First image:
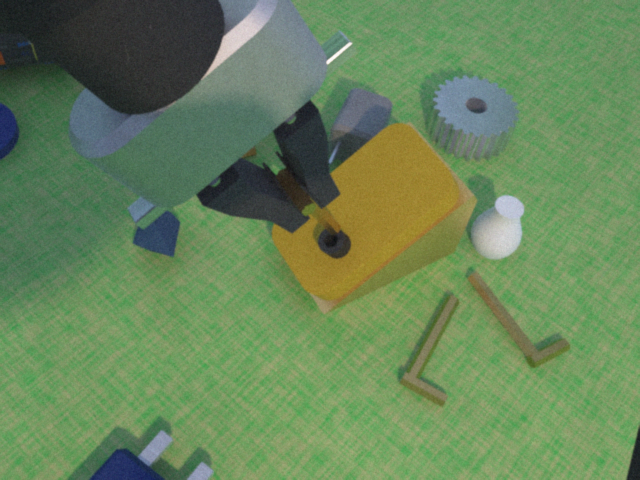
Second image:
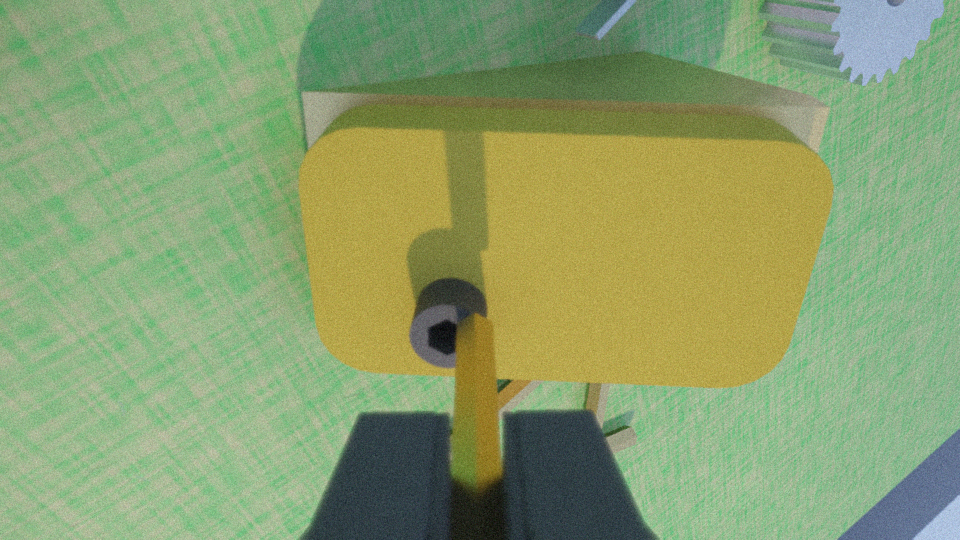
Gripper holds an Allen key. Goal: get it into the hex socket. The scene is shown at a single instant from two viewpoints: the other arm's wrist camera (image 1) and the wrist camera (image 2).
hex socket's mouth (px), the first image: [330, 240]
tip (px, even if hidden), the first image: [334, 228]
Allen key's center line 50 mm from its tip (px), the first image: [289, 181]
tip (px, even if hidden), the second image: [475, 329]
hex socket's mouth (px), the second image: [447, 337]
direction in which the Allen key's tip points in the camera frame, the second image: [-0.01, -0.42, 0.91]
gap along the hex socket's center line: 1.3 mm
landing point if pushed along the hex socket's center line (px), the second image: [475, 325]
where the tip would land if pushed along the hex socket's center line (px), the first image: [335, 229]

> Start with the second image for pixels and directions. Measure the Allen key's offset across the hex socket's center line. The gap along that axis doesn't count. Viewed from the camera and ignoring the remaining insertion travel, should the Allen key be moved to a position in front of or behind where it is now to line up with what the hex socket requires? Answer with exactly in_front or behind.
behind

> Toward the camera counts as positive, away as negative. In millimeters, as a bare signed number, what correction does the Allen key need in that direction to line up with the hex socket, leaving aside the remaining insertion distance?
-3.3

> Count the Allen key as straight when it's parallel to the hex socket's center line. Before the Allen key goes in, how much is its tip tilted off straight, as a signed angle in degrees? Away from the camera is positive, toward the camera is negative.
+5°

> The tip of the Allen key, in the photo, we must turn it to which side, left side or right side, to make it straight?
right

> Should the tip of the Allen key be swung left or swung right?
It should be swung right.
